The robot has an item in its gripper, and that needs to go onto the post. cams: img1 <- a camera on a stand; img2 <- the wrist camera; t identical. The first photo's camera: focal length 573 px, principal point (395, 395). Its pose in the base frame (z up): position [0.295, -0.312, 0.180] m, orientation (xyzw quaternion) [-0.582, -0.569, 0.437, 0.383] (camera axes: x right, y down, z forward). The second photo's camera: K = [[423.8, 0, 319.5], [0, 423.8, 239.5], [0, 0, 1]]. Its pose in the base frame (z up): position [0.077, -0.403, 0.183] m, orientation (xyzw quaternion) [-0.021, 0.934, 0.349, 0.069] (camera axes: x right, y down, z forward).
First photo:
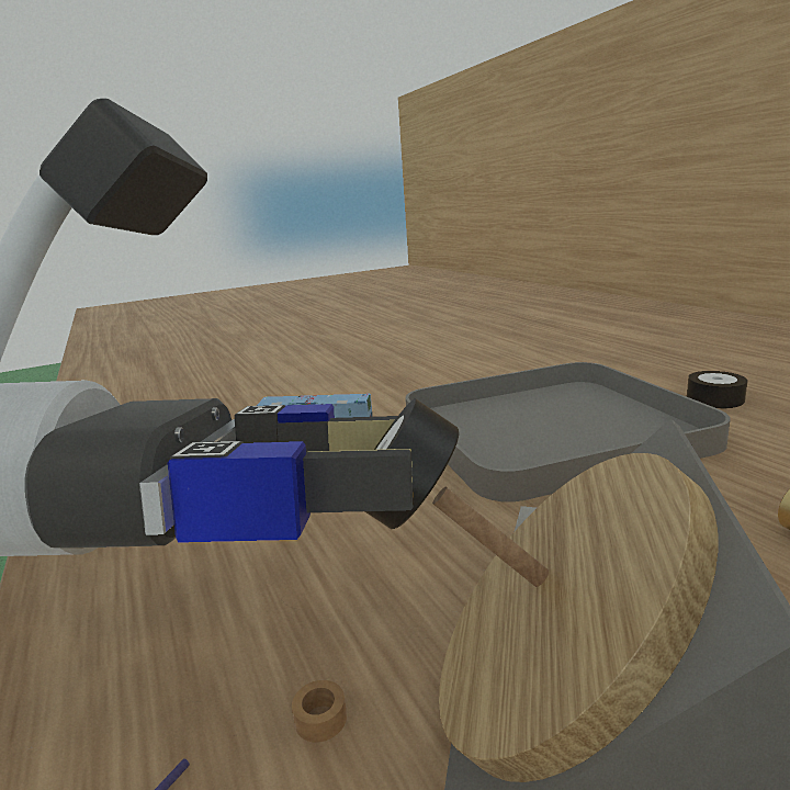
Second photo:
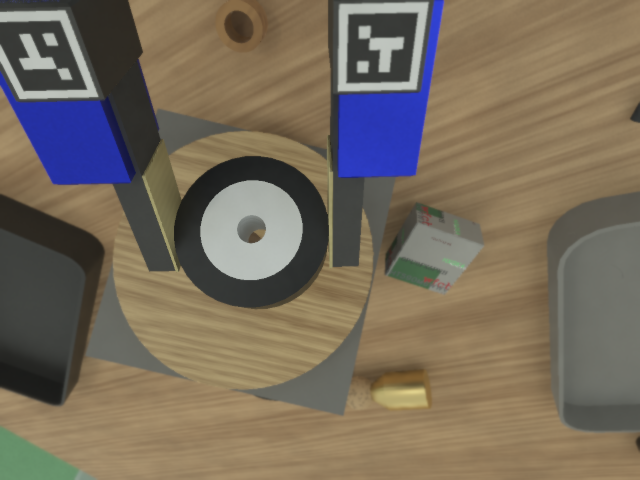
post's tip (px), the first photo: (439, 495)
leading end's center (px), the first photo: (424, 478)
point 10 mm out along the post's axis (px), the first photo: (417, 477)
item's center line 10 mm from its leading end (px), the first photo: (401, 462)
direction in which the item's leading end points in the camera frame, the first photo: [0.82, 0.56, 0.07]
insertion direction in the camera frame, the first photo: [0.77, 0.63, 0.04]
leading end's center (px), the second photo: (260, 241)
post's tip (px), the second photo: (249, 242)
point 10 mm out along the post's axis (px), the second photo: (245, 239)
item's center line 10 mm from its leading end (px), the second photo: (256, 235)
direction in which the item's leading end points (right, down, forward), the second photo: [0.00, 0.19, 0.98]
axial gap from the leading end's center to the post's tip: 7.1 mm
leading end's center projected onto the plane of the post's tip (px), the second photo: (262, 243)
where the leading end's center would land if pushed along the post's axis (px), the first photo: (440, 490)

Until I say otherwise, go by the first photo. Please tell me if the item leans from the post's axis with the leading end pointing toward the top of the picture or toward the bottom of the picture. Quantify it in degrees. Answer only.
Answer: up, 5.0 degrees

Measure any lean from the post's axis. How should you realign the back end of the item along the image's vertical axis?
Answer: Tilt it up

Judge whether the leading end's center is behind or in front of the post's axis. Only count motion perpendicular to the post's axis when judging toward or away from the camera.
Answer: behind
